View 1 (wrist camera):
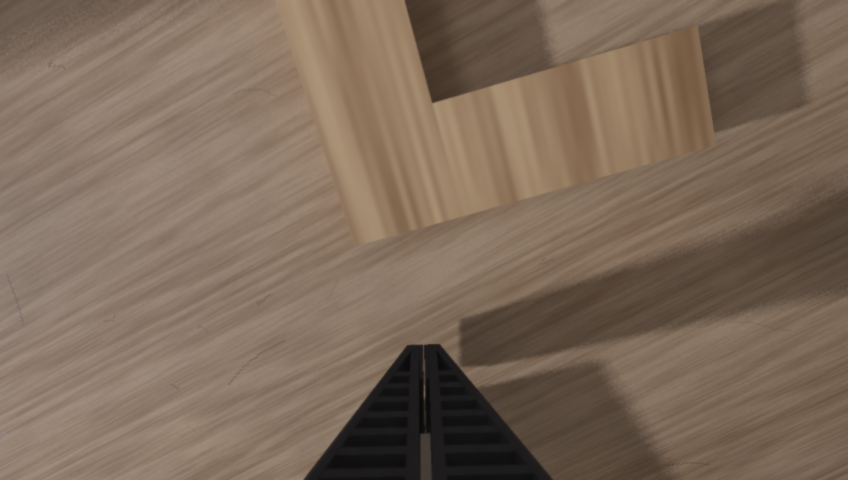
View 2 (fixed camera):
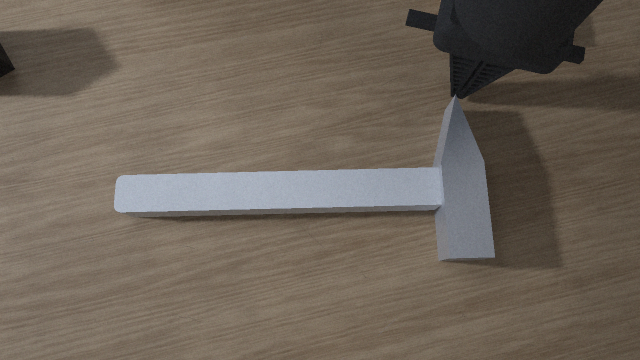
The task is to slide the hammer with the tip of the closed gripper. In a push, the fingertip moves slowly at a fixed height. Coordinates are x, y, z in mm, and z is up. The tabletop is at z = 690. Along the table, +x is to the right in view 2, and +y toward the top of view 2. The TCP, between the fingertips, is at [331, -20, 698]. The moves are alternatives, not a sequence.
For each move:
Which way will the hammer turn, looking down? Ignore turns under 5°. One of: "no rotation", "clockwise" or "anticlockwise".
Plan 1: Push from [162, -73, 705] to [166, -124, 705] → anticlockwise
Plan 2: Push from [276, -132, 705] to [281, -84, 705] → clockwise
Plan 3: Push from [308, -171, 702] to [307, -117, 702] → no rotation
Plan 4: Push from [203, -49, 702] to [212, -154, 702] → anticlockwise
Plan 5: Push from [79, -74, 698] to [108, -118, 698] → anticlockwise
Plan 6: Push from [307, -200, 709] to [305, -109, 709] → no rotation
